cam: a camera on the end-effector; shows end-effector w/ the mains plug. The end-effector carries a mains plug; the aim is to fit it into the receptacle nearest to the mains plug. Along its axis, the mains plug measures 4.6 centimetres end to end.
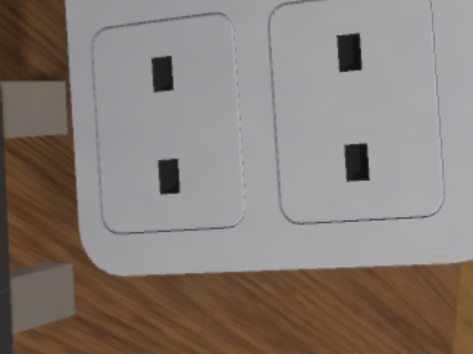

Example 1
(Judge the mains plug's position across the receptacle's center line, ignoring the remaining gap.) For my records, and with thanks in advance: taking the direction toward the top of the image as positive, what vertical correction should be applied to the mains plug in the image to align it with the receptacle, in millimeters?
+14 mm

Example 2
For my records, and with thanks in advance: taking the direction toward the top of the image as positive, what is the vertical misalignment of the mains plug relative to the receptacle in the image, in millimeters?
-14 mm

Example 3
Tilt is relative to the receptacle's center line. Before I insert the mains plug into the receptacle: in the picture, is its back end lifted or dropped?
Dropped

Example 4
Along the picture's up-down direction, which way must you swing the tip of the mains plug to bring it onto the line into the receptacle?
Downward

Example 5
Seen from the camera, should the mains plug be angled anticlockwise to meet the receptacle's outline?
Yes

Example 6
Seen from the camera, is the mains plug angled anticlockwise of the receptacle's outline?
No

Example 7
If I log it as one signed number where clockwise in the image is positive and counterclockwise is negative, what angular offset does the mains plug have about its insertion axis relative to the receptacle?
4°

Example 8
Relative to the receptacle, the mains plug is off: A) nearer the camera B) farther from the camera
A
